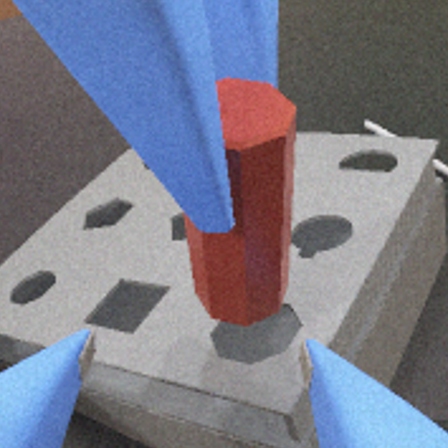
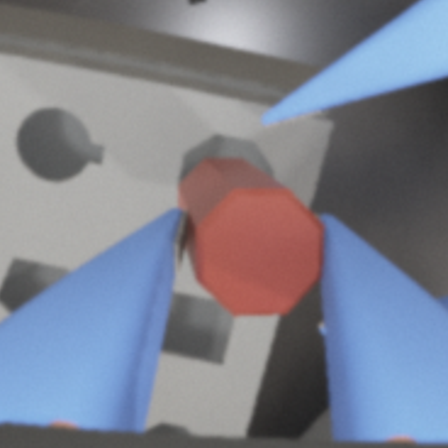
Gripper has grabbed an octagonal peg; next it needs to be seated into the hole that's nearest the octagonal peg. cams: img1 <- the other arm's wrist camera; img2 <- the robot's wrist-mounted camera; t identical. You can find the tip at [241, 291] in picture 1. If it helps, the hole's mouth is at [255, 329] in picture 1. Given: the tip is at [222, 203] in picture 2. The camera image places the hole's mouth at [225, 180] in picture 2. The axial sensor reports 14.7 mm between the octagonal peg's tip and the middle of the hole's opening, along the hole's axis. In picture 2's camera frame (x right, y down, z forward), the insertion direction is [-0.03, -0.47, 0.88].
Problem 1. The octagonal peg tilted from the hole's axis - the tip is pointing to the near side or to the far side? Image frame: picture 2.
Far side
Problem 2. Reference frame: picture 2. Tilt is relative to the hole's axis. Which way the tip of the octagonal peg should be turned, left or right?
It should be turned to the right.
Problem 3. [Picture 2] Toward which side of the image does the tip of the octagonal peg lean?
Left
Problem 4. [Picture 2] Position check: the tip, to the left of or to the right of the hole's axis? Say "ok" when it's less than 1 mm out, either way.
ok
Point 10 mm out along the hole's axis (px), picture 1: [247, 304]
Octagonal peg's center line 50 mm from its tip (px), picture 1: [235, 147]
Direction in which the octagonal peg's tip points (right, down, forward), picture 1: [0.05, 0.50, 0.86]
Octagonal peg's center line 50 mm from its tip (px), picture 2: [252, 242]
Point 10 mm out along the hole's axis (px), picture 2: [224, 194]
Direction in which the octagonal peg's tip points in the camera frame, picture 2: [-0.20, -0.22, 0.96]
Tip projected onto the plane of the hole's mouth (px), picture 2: [225, 181]
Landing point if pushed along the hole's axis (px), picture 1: [254, 329]
